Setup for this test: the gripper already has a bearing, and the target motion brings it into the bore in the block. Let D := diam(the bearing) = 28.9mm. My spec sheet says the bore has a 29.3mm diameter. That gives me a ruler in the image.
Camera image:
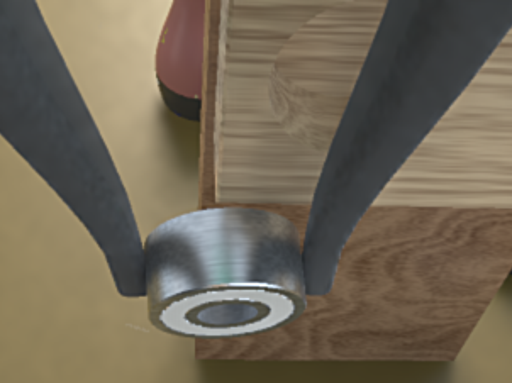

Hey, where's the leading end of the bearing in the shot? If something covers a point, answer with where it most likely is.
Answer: (221, 244)
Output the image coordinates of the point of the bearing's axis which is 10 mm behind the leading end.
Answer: (226, 294)
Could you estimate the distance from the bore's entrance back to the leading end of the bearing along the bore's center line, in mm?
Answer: 4.1 mm
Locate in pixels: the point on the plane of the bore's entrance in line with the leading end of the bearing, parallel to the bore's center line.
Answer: (221, 226)
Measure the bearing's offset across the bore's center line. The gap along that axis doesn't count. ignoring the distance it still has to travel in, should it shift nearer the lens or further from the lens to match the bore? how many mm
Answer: nearer the lens, 29.5 mm
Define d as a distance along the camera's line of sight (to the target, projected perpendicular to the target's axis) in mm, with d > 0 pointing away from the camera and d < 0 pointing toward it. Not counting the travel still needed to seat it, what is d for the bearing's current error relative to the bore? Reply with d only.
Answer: 29.5
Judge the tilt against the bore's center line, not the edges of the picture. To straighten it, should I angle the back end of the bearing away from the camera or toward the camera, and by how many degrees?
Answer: Toward the camera, 14 degrees
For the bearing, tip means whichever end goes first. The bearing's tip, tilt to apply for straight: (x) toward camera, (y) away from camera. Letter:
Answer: y
